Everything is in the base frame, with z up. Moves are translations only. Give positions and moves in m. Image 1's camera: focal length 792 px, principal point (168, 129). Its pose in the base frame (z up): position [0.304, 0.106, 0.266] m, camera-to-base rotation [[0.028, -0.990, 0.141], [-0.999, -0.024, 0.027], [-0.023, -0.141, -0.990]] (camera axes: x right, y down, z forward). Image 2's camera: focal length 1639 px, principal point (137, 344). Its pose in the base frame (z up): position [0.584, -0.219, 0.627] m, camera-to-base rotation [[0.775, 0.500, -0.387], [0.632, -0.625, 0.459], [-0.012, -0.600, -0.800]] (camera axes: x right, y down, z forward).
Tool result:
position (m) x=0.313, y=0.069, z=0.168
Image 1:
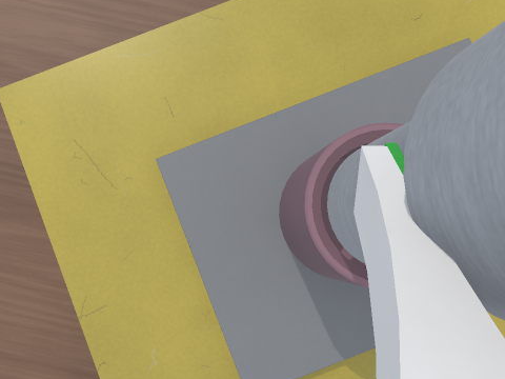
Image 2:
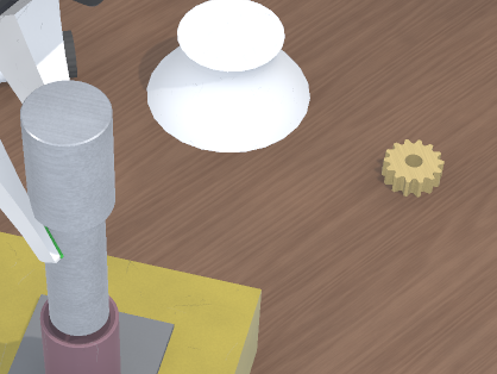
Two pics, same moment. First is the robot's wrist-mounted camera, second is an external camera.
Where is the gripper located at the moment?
x=0.313, y=0.069, z=0.168
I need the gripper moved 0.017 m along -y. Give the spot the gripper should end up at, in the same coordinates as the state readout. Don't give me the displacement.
x=0.313, y=0.052, z=0.168
